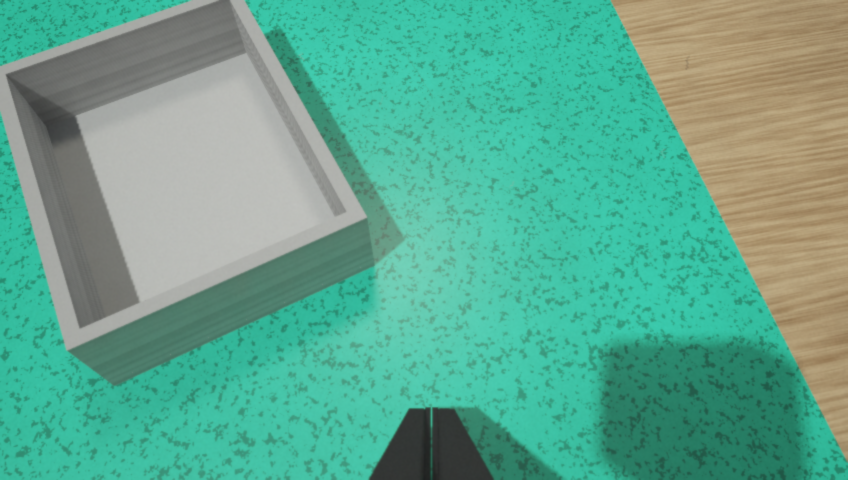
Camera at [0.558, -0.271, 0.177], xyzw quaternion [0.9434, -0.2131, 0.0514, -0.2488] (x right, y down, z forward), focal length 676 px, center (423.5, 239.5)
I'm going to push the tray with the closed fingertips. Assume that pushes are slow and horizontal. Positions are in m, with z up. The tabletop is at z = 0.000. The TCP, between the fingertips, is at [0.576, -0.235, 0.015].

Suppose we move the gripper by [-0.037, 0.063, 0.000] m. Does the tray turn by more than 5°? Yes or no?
Yes

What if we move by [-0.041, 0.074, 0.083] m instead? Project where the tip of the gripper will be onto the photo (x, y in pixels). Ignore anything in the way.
[20, 7]

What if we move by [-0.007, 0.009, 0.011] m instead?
[386, 394]

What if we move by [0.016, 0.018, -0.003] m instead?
[458, 341]
